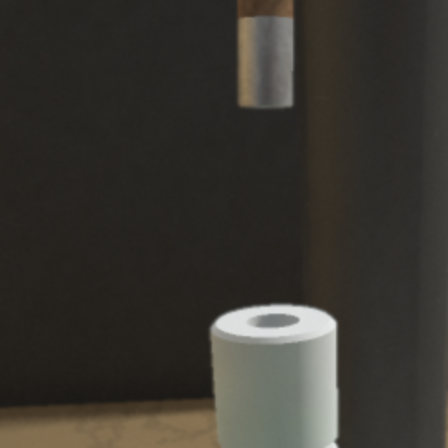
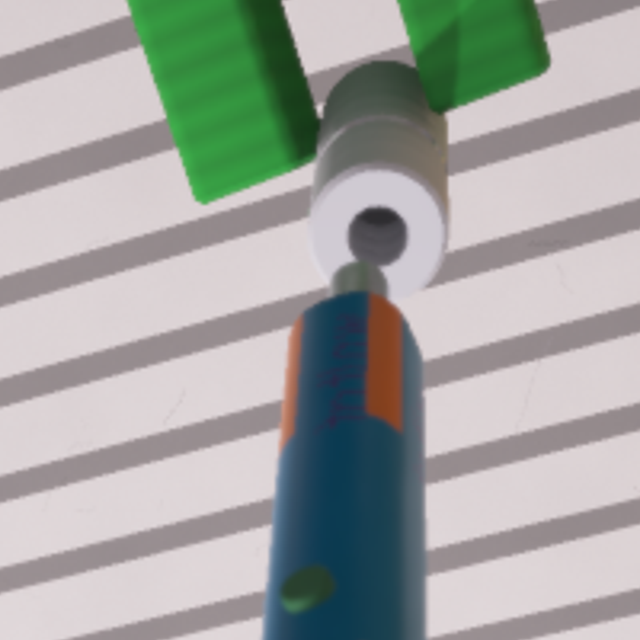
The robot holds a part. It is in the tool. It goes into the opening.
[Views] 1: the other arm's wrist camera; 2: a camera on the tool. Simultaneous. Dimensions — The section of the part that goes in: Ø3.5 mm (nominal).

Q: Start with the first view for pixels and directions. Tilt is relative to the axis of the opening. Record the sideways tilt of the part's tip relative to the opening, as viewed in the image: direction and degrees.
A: Left, 2°
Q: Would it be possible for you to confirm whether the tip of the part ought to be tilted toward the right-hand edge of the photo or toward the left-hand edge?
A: It ought to be tilted toward the right-hand edge.
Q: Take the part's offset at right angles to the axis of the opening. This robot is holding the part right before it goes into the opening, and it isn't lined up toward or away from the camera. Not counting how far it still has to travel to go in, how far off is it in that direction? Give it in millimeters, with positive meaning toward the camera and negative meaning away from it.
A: +2.4 mm
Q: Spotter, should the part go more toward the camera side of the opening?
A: No
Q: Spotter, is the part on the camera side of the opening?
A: Yes
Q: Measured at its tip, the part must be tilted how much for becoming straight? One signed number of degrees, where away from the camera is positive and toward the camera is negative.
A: +8°
